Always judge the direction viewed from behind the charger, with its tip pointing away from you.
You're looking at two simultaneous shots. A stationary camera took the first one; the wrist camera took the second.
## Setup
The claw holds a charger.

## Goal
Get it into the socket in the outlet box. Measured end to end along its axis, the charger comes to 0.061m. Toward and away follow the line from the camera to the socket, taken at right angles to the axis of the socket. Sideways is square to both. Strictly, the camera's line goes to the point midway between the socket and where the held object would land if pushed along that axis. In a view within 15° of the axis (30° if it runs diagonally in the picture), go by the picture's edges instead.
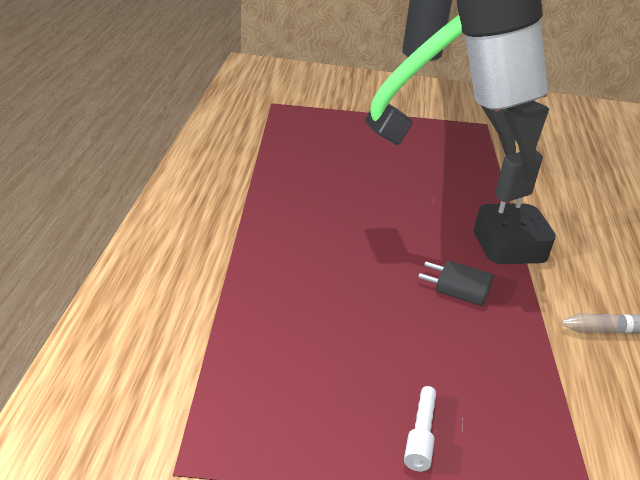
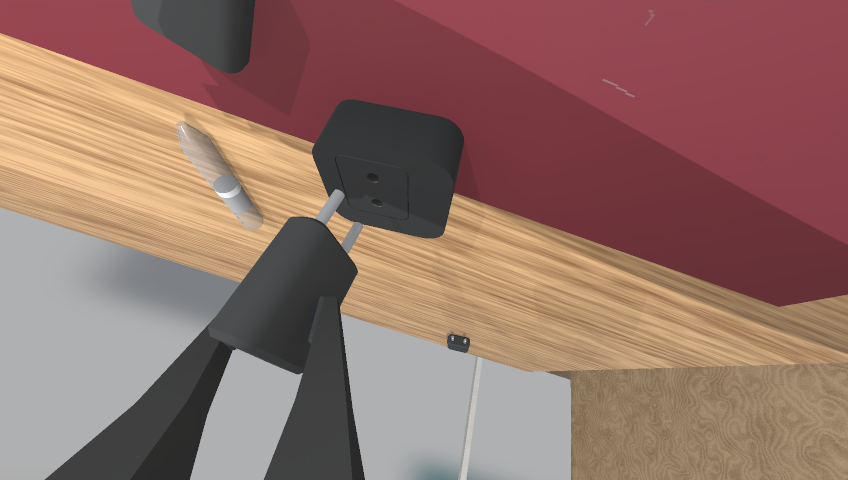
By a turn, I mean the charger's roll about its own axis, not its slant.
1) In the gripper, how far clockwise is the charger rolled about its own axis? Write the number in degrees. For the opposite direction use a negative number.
-13.2
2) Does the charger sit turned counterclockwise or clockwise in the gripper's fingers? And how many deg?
13.2 deg counterclockwise
